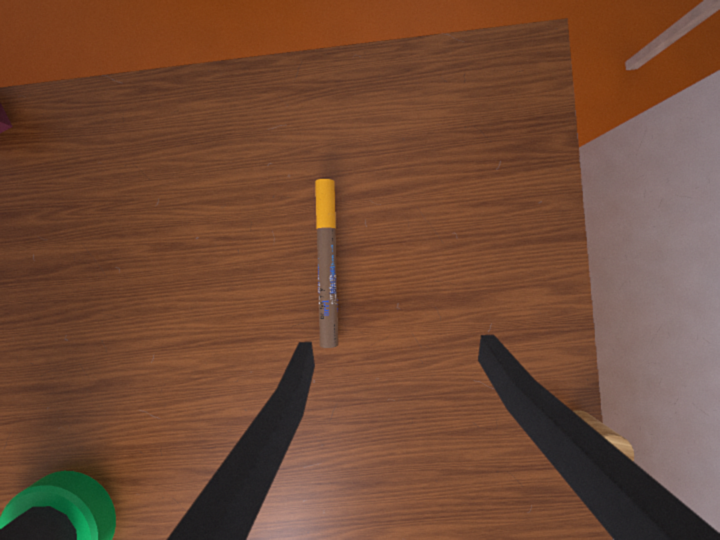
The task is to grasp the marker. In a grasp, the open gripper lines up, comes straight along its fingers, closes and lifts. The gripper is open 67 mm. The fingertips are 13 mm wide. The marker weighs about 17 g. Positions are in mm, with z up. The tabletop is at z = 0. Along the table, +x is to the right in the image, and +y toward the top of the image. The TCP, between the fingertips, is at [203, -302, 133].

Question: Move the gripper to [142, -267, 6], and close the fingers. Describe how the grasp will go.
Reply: It's held firmly, and lifts cleanly.
